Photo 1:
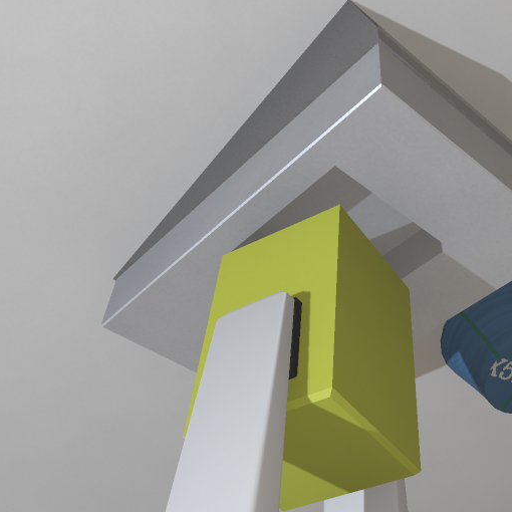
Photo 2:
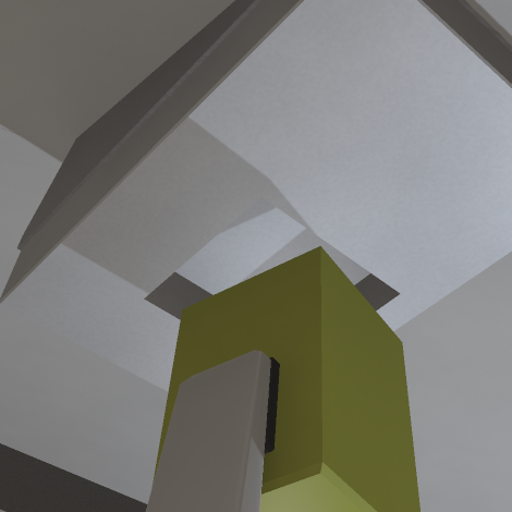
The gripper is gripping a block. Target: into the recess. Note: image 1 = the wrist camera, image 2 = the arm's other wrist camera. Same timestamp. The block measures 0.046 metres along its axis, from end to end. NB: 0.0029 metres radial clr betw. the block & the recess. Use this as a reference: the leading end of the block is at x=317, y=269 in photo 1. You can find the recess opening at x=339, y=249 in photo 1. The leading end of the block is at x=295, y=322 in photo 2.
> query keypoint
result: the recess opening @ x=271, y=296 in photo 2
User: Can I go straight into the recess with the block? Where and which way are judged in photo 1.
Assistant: No. Roll the block 15.4° counterclockwise, as seen from its tail end. Move the block 4.9 mm right. Then guide it straight in.
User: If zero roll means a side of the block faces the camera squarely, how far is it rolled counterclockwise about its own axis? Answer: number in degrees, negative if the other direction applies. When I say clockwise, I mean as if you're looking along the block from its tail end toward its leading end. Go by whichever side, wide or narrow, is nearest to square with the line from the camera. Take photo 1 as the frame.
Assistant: +35.4
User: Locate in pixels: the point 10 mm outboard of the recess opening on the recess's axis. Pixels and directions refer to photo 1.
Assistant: x=338, y=281
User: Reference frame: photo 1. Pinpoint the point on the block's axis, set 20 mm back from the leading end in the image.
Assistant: x=312, y=341
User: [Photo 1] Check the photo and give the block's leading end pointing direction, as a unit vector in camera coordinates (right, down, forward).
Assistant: [0.02, -0.62, 0.79]
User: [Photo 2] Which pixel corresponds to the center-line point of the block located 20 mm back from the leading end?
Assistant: x=292, y=407
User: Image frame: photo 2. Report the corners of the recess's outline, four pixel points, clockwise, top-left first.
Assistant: x=143, y=298, x=261, y=196, x=400, y=293, x=280, y=378
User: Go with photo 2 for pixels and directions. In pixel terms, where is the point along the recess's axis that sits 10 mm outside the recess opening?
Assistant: x=268, y=333
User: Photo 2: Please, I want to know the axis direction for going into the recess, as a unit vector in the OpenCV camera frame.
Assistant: [0.00, -0.62, 0.78]
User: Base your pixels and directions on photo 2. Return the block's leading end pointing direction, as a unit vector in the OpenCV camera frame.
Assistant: [-0.02, -0.63, 0.78]
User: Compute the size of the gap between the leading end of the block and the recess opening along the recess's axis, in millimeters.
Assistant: 6.7
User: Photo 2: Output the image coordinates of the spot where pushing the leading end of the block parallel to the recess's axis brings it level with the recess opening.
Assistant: x=296, y=297
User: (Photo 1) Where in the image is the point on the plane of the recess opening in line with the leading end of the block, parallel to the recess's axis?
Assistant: x=318, y=248
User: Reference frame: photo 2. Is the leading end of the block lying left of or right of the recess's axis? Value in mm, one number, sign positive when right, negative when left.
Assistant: +5.0
